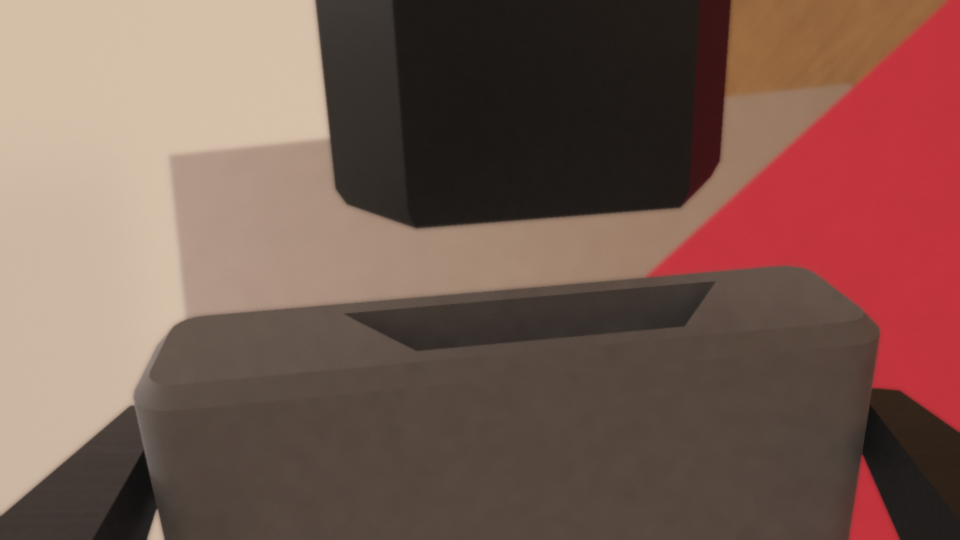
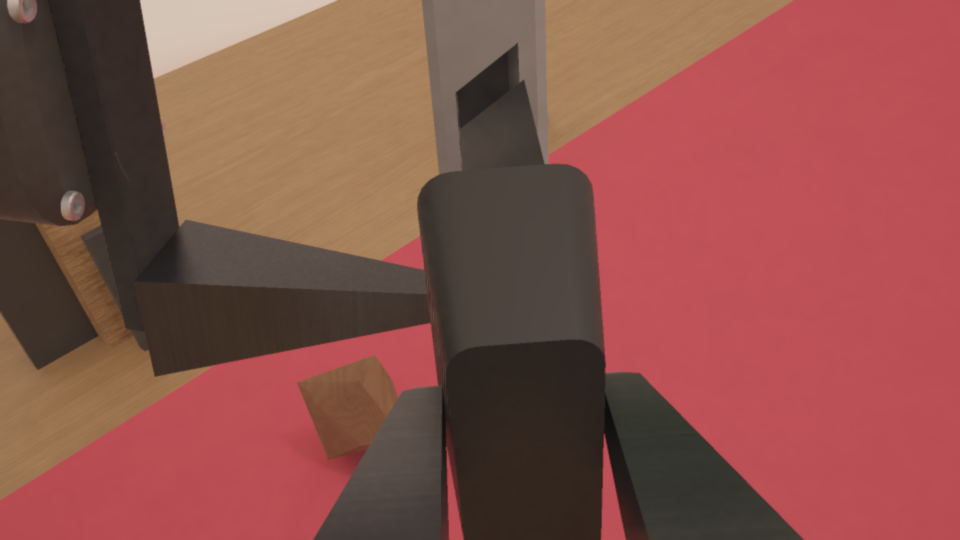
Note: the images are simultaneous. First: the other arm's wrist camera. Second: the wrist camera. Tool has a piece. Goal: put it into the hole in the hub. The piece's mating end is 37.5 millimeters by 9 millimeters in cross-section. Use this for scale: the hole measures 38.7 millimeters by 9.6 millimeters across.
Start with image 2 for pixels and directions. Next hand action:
It's lined up and straight, so push it straight in.
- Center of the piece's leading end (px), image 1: (541, 203)
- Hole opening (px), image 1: (542, 316)
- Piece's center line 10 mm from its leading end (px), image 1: (539, 94)
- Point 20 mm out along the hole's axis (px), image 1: (539, 111)
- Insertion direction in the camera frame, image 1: [0.04, 0.93, 0.37]
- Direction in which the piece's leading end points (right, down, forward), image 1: [0.04, 0.93, 0.37]
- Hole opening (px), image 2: (492, 165)
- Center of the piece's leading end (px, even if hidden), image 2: (496, 201)
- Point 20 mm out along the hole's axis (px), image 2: (500, 231)
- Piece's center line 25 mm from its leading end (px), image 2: (509, 301)
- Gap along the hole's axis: 11.4 mm
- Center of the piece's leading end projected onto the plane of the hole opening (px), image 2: (492, 165)
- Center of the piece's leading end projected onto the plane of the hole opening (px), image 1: (542, 316)
